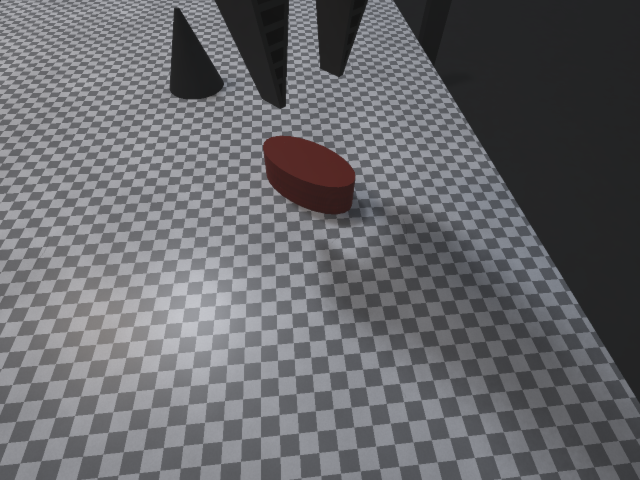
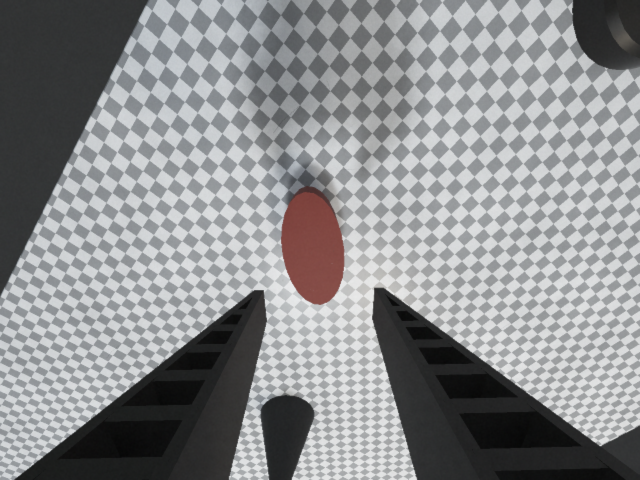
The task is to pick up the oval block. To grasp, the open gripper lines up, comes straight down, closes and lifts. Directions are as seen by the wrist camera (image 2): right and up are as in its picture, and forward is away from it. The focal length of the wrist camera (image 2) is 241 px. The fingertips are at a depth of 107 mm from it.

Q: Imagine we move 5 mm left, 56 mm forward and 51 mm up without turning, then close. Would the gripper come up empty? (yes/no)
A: no

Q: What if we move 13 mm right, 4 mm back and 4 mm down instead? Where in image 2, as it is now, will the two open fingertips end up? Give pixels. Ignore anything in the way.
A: (294, 318) and (406, 316)

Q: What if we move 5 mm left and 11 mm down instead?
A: (254, 329) and (362, 327)

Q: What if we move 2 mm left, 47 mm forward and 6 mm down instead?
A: (278, 296) and (353, 294)
